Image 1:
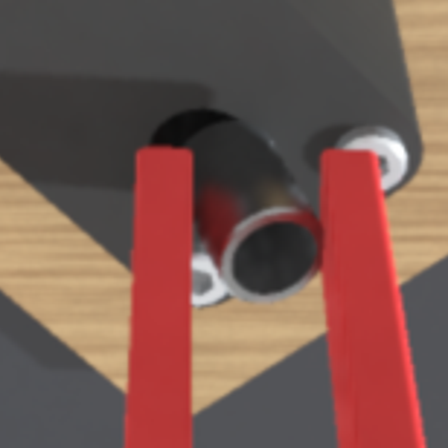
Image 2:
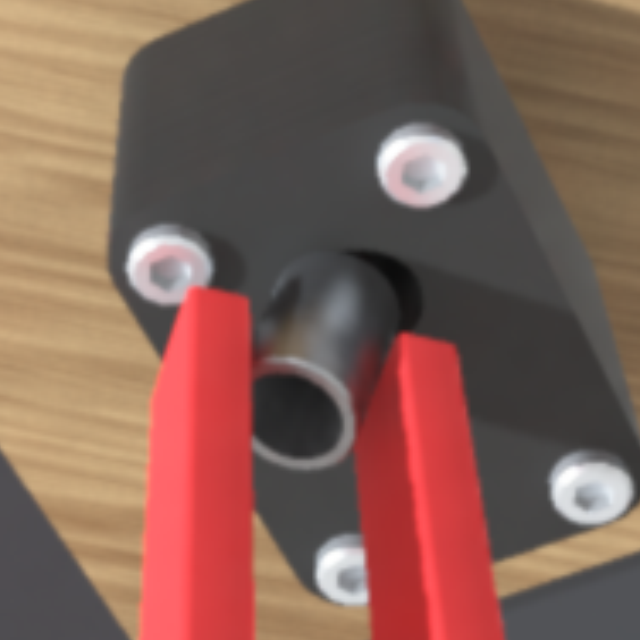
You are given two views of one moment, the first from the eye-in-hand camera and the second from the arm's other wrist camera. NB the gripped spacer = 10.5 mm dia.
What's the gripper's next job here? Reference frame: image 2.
Tilt the gripped spacer's back end 16 deg to the right and 3 deg away from the viewer, pivoting on its leading end. Shift the gripped spacer 0.18 cm to the right and 0.11 cm away from the viewer. Then slide it straight in.
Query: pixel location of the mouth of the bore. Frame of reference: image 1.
(202, 152)
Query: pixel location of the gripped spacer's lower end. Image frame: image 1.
(224, 166)
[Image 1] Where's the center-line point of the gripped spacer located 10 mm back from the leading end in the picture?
(257, 227)
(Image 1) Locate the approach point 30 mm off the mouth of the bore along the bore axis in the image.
(205, 378)
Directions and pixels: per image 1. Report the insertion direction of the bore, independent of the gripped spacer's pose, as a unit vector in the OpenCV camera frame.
[0.03, -0.43, 0.90]
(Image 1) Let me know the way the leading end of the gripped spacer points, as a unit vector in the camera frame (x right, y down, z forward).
[-0.25, -0.37, 0.89]
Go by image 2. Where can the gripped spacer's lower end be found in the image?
(337, 305)
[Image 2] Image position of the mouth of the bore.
(359, 302)
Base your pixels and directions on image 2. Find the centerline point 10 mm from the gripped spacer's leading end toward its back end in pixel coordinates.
(307, 379)
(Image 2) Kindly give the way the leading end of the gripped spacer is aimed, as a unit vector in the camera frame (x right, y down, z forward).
[0.31, -0.39, 0.86]
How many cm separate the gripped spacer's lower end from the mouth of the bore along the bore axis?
0.16 cm
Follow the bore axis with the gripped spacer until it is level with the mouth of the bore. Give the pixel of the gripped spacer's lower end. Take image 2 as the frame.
(336, 293)
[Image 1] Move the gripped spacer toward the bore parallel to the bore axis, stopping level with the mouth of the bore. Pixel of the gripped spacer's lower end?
(224, 156)
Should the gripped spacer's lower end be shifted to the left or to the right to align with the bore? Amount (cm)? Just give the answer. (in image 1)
0.21 cm left
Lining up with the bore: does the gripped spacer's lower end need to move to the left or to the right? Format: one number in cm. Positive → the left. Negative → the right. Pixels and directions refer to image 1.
0.21
